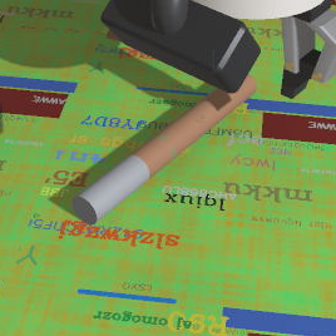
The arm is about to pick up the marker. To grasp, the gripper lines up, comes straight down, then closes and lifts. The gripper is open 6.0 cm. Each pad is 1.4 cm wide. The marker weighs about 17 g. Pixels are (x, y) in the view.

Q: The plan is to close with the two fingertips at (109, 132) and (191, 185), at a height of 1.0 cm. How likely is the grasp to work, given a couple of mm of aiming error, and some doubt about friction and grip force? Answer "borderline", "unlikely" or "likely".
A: borderline
